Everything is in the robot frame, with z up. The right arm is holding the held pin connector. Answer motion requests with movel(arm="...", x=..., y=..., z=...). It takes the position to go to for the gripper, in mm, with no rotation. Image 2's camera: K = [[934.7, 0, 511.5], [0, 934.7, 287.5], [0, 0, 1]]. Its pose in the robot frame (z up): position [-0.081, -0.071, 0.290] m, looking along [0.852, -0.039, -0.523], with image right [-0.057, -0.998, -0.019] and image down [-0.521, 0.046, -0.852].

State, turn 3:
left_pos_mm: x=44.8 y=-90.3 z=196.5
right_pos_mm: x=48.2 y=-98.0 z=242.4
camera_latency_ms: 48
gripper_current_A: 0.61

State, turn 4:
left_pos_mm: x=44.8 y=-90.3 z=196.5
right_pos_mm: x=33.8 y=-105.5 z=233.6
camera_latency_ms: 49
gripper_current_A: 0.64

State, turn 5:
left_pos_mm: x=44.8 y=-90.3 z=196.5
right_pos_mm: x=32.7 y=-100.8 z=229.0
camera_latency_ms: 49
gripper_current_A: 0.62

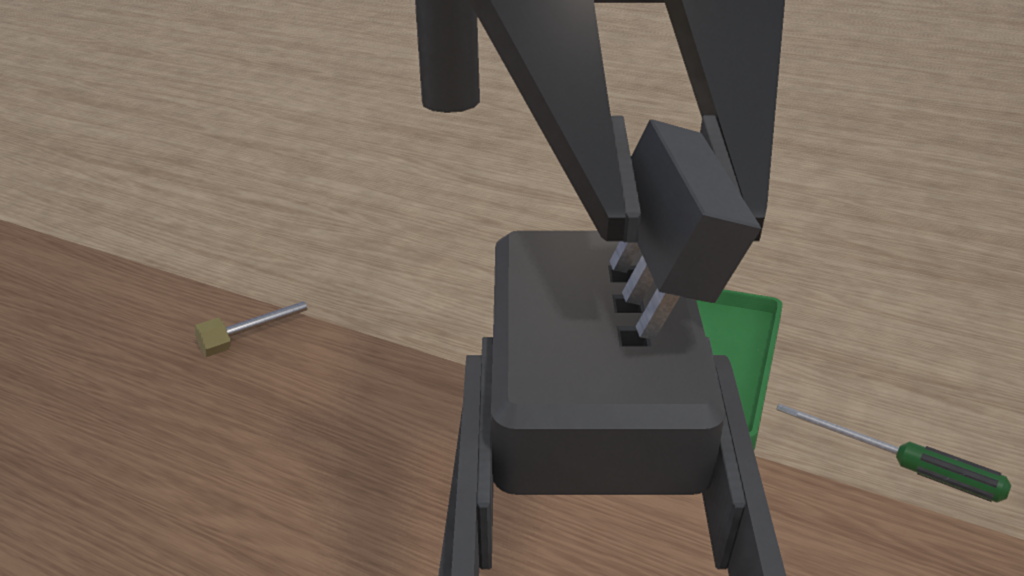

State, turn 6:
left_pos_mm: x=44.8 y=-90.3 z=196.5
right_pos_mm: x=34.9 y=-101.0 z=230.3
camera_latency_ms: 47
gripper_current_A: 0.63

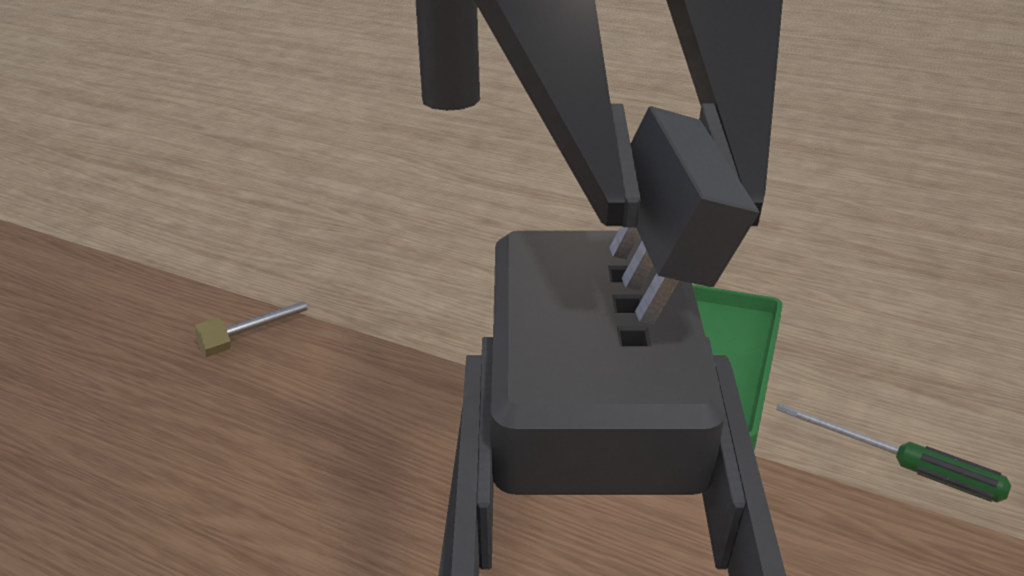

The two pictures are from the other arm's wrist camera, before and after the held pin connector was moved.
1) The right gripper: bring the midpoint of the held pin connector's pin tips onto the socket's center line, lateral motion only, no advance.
movel(arm="right", x=35.3, y=-101.1, z=230.3)
